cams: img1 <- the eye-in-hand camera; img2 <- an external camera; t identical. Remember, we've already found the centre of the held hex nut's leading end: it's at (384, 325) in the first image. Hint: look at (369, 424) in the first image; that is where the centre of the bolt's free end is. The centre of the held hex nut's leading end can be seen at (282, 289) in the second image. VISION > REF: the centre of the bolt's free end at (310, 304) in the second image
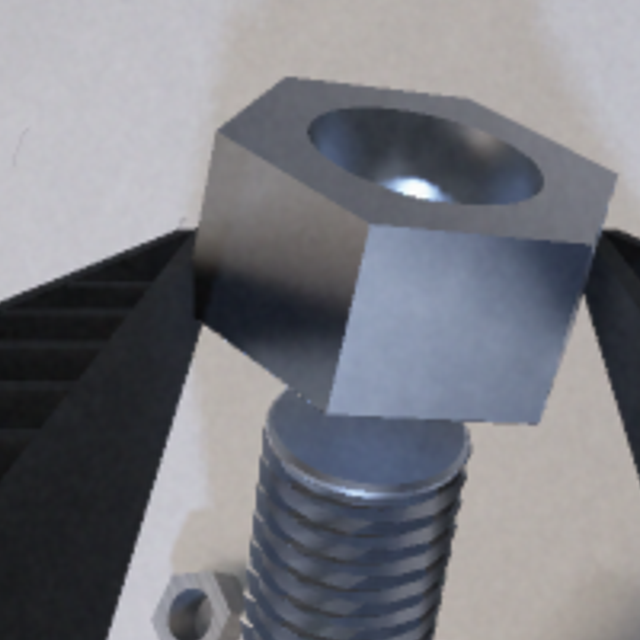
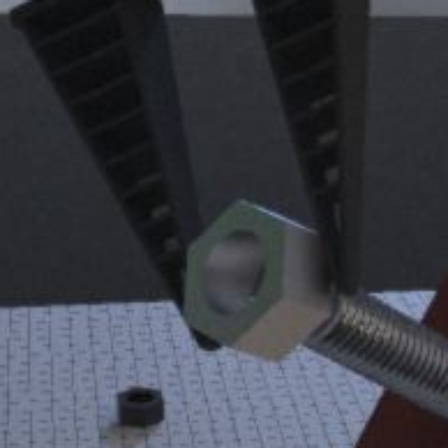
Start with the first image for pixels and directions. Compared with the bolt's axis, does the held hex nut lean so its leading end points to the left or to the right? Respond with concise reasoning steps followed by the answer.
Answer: Leading end at (384, 325)
10 mm back along its center line: (408, 226)
If it were straight, that would be at (399, 229)
The difference has a component of 8.7 px to the right
At about 11.43 px/mm, that's 8.7 / 11.43 = 0.8 mm
Its tail end leans asin(0.8 / 10) = 5° that way, so its leading end points to the left
Final answer: left
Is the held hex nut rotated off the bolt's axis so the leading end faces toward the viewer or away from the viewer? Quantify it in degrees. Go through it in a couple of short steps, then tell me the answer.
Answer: If it were straight, the held hex nut would be seen about 59° from end-on
It's seen about 64° from end-on
Its tail end leans 64 - 59 = 5° away from the viewer, so its leading end points toward the viewer
Final answer: toward, 5°
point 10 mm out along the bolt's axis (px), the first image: (383, 333)
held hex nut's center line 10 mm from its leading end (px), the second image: (254, 279)
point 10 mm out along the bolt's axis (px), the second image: (285, 290)
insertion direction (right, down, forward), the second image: [0.55, 0.40, 0.74]
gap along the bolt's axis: 10.8 mm
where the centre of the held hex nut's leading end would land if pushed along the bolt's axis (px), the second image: (310, 305)
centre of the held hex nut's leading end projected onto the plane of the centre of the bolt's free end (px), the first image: (369, 423)
